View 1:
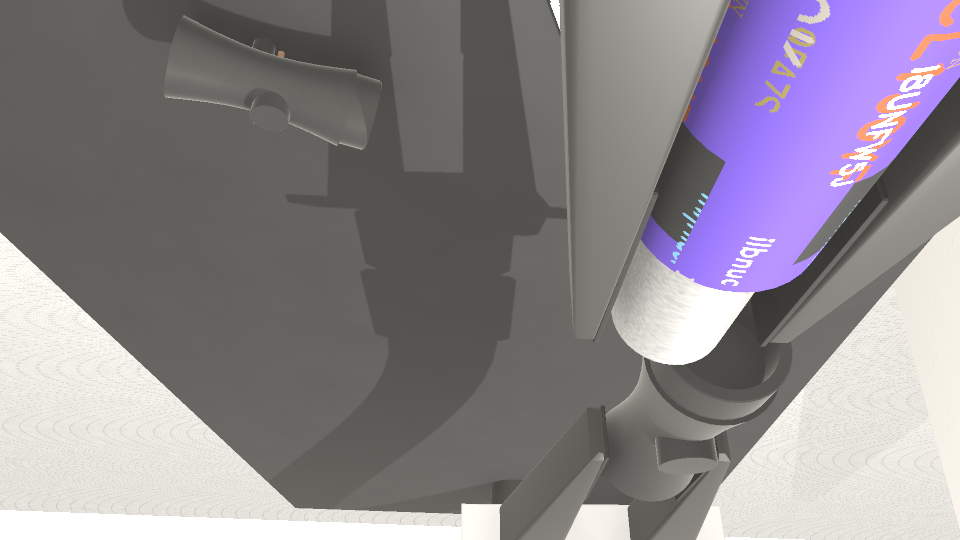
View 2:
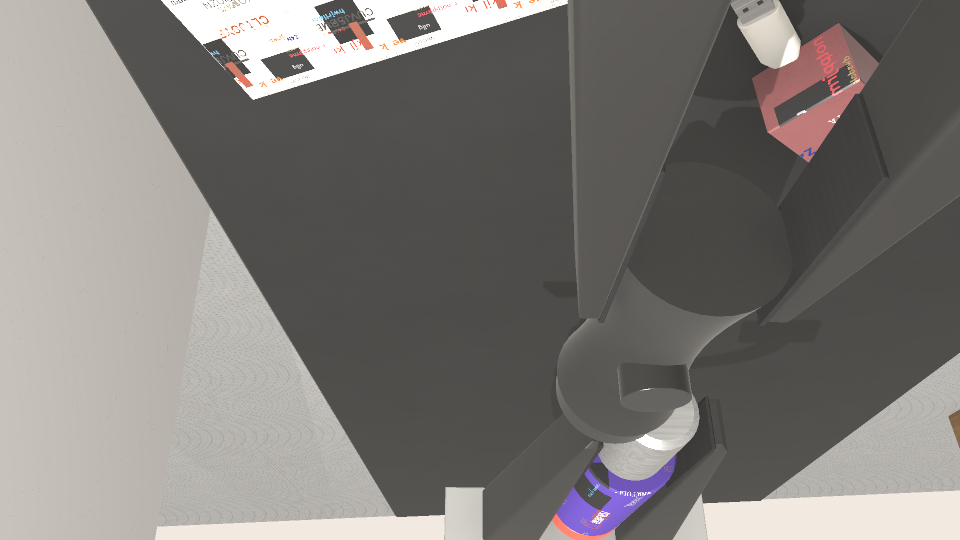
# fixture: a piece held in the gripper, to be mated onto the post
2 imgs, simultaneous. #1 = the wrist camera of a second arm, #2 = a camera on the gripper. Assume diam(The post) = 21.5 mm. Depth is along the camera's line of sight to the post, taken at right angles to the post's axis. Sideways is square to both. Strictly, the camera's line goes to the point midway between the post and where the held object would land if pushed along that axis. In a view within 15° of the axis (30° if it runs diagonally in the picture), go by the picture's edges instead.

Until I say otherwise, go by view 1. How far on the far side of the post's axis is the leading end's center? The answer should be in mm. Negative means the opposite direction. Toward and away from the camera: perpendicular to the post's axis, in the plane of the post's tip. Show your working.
View 1: leading end at [726, 339], post at [664, 317]
View 2: leading end at [610, 389], post at [661, 407]
Let g be the gap along the axis, d the offset away from view 1's camera, and s the offset to the right in view 1
s ≈ 12.3 mm
In view 1 it looks -2.0 mm out along the axis: 0.52 g - 0.85 d + 0.07 s = -2.0
In view 2 it looks -12.2 mm across the axis (right is positive): -0.98 d - 0.22 s = -12.2
Solving: g = 10.3 mm, d = 9.7 mm
Answer: +9.7

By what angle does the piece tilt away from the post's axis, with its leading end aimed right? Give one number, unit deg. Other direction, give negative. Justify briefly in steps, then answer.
Leading end at [726, 339]
50 mm back along its center line: [665, 421]
If it were straight, that would be at [665, 421]
The difference has a component of 0.1 px left
At about 3.97 px/mm, that's 0.1 / 3.97 = 0.0 mm
Its tail end leans asin(0.0 / 50) = 0° that way
Answer: 0
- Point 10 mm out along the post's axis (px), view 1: [652, 340]
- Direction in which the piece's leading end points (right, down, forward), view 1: [0.04, -0.51, -0.86]
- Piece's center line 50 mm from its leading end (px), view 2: [665, 298]
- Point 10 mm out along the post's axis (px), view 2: [671, 394]
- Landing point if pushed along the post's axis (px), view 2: [602, 403]
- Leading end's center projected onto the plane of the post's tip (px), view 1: [743, 316]
